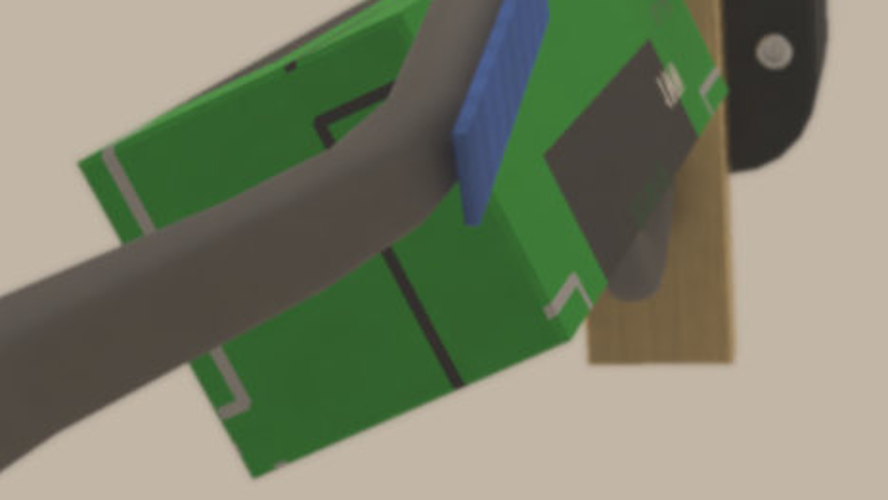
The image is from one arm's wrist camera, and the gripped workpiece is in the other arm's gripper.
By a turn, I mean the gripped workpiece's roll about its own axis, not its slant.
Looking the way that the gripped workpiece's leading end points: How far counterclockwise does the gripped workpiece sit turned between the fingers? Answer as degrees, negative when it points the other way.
-24
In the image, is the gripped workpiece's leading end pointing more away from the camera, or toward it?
Toward
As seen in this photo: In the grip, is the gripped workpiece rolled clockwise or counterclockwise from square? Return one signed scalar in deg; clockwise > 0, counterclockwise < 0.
-24
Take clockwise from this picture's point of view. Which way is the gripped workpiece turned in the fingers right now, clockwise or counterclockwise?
Counterclockwise
